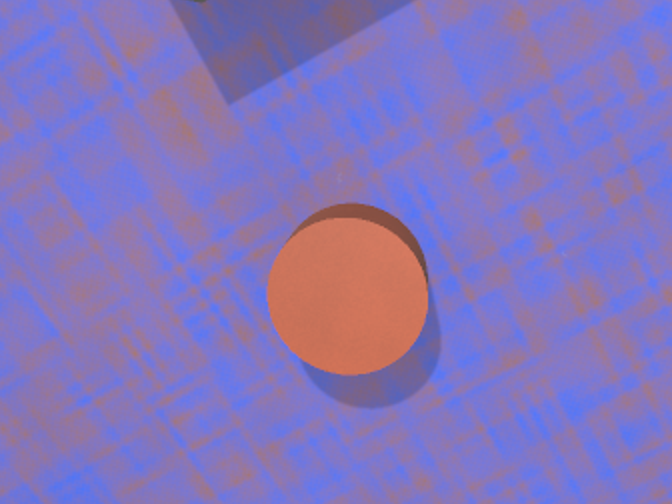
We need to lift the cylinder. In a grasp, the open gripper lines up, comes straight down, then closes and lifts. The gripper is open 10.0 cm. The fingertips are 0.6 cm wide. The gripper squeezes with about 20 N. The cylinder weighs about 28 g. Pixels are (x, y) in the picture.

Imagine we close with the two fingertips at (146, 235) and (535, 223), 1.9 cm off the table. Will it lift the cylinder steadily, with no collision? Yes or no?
No
